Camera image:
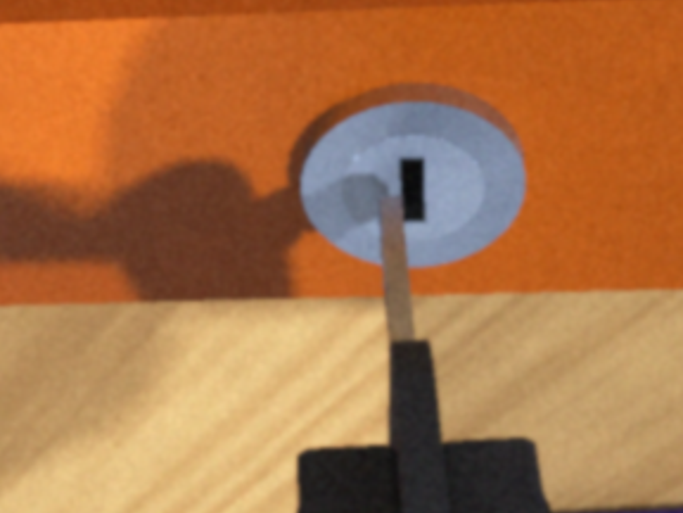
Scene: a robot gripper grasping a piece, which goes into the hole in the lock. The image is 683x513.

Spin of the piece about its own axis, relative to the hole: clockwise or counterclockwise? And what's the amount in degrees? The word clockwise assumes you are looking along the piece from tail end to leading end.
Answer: clockwise, 2°

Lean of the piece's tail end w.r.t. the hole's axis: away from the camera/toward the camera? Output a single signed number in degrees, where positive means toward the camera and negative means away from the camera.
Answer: -2

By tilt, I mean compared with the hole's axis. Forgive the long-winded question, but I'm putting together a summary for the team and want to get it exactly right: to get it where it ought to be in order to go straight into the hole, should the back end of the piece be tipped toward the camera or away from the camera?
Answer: Toward

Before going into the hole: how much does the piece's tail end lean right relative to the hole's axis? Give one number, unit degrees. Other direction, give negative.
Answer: +4

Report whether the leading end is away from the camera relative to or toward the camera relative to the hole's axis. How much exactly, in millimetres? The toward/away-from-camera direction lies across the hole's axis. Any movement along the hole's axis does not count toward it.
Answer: 0 mm

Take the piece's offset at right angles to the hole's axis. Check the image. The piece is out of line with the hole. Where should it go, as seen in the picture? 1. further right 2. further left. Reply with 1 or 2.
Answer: 1

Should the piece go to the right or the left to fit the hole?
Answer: It should go to the right.

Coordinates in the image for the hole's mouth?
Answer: [412, 190]

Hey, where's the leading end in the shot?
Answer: [388, 204]

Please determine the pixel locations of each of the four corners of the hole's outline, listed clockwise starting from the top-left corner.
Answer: [399, 157], [424, 156], [425, 221], [401, 222]

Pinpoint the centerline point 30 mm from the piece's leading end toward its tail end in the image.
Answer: [410, 455]

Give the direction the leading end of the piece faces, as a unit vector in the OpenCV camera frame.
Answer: [-0.04, -0.82, 0.57]

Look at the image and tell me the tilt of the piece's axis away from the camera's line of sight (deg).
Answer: 46°

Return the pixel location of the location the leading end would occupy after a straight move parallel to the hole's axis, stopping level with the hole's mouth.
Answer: [388, 193]

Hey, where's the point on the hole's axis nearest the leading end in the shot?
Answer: [412, 202]
